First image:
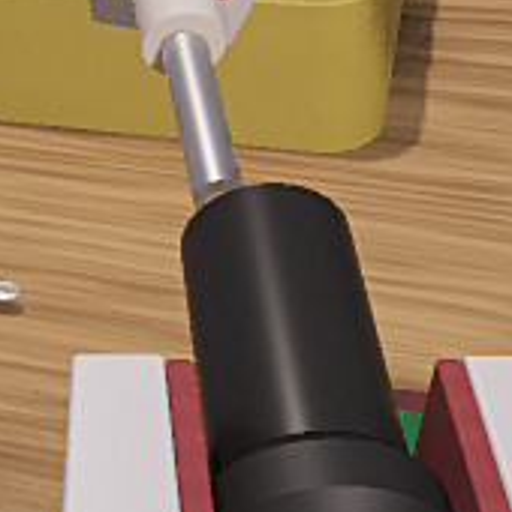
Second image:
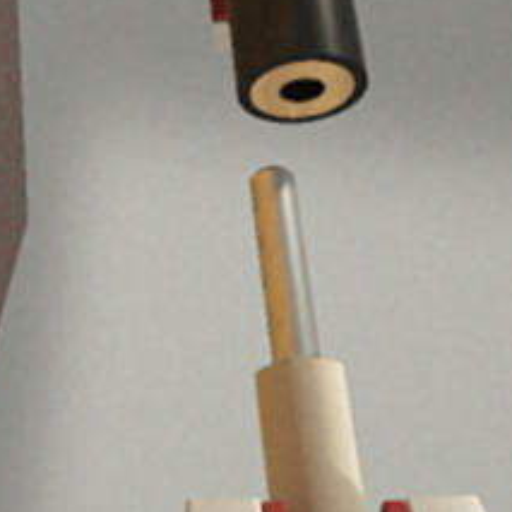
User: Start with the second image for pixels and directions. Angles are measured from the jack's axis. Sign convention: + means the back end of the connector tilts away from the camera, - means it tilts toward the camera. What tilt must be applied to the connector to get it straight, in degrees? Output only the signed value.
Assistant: -3.0
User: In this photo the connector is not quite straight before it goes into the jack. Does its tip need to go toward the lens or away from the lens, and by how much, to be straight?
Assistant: Away from the lens, 3.0°
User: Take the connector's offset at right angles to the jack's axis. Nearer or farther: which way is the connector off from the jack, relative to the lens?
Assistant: Farther
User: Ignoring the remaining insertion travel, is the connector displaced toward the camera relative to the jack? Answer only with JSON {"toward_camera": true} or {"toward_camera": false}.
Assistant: {"toward_camera": false}
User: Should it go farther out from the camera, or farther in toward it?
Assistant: Farther in toward the camera, 2 mm.
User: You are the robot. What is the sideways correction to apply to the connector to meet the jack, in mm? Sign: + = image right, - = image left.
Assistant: +4 mm
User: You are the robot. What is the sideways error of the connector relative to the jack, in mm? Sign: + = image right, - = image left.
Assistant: -4 mm
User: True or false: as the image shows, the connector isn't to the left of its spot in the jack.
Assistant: False
